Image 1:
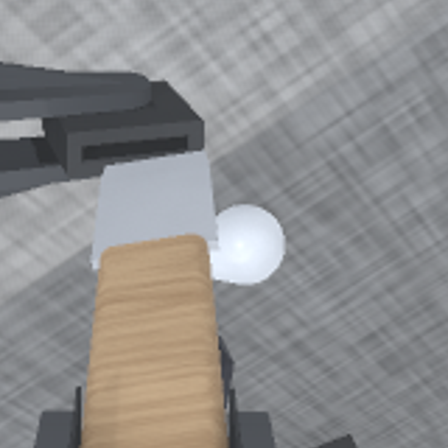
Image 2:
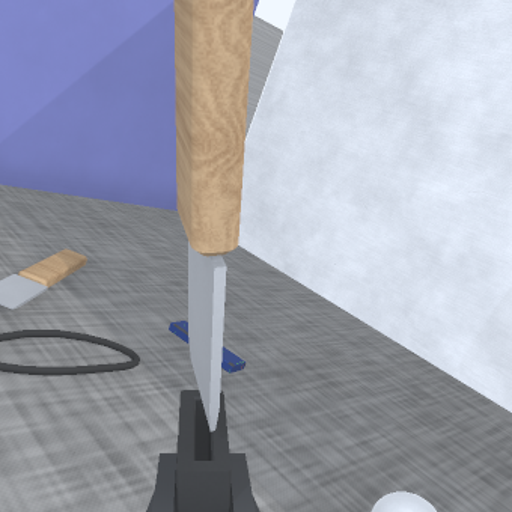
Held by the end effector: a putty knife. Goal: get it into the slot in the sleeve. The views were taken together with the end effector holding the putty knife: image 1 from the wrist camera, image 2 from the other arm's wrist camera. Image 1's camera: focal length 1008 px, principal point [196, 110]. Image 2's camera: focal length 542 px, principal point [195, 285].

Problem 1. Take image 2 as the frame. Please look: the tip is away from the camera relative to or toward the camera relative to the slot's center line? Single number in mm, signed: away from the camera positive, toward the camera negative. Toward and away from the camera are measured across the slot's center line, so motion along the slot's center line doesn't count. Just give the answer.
+2

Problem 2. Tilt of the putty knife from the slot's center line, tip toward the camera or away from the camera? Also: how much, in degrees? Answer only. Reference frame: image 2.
Away, 17°

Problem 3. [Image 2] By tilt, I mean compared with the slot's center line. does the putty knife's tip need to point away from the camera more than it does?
no

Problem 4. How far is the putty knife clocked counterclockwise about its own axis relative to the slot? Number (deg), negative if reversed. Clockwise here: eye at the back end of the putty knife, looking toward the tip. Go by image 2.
+11

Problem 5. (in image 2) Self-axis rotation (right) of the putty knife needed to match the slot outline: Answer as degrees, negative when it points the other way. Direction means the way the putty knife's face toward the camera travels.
-11
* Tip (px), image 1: [155, 160]
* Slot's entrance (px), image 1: [137, 149]
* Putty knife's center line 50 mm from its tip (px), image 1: [155, 262]
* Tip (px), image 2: [202, 392]
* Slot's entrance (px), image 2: [202, 425]
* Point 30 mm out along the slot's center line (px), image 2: [203, 316]
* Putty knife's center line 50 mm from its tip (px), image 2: [206, 219]
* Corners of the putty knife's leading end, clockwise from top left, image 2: [190, 359], [195, 359], [215, 430], [210, 431]
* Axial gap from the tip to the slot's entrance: 8 mm
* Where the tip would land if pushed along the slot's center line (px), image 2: [202, 420]
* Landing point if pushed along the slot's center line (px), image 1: [146, 147]

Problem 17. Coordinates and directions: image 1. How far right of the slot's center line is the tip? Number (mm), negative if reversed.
+2
